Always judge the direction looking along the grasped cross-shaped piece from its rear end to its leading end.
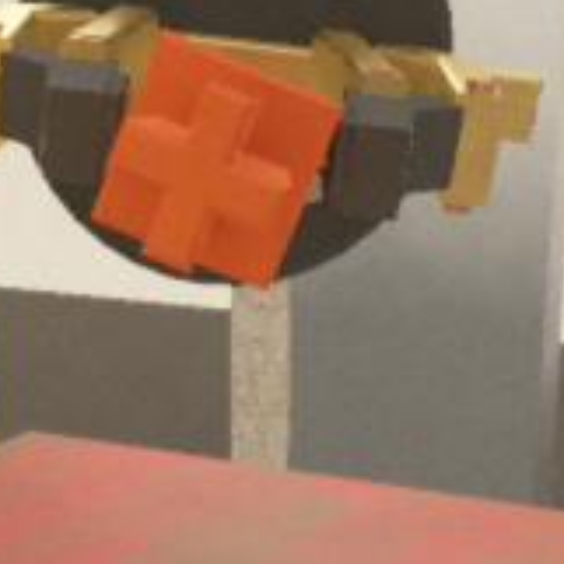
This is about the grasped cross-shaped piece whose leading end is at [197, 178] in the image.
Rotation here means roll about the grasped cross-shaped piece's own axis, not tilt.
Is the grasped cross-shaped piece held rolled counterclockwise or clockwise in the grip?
Counterclockwise
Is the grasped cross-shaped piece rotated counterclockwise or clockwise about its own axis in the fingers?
Counterclockwise
